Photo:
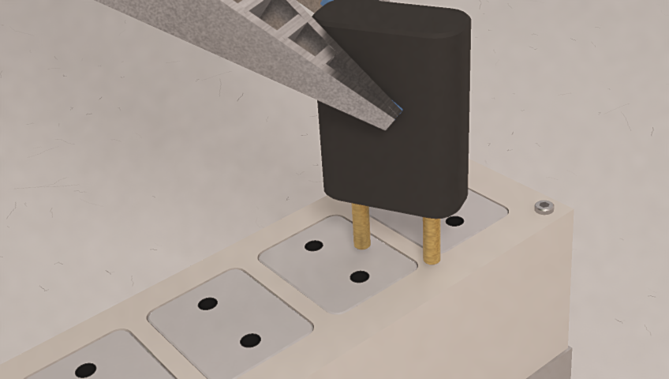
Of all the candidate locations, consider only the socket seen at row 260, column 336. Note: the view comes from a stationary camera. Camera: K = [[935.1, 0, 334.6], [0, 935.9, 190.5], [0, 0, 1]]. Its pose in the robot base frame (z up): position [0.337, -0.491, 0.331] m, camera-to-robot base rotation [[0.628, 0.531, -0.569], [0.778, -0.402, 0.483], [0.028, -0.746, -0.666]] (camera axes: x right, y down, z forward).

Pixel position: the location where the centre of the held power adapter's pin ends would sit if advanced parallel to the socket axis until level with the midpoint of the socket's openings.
(397, 259)

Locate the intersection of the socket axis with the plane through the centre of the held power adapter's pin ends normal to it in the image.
(335, 254)

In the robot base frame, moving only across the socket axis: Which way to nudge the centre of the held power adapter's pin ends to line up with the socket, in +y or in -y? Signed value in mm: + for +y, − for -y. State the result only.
-11.3

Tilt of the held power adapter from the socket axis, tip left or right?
left

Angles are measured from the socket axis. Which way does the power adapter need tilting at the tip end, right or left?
Right

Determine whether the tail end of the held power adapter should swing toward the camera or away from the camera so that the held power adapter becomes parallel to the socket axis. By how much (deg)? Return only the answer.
toward, 1.3 deg

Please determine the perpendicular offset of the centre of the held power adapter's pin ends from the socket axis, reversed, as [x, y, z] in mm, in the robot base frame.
[-10.7, -11.3, -2.2]

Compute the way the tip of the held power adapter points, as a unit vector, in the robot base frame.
[0.19, -0.05, -0.98]

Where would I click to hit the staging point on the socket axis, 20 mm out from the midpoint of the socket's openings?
(328, 196)

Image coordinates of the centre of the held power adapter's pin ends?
(396, 253)

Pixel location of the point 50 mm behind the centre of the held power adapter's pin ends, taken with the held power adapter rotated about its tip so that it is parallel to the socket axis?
(382, 75)

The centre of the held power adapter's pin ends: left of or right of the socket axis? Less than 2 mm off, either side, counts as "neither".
right

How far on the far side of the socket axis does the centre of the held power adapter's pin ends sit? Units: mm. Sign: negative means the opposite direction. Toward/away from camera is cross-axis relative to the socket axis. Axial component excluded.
-2.1

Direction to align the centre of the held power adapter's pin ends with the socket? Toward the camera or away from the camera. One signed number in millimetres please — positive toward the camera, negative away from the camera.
-2.1

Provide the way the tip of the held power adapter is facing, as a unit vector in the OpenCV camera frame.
[0.06, 0.85, 0.52]

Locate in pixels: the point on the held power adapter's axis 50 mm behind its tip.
(391, 72)

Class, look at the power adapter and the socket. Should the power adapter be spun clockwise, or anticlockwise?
clockwise

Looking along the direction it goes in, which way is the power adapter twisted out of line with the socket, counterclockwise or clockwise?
It's twisted 26.7° counterclockwise out of line.

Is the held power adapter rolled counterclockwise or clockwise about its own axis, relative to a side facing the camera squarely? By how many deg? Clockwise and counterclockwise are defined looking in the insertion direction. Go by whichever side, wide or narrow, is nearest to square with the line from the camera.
clockwise, 22.5 deg

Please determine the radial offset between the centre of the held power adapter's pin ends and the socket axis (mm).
15.7 mm

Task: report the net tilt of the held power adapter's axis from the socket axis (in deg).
2.8 deg
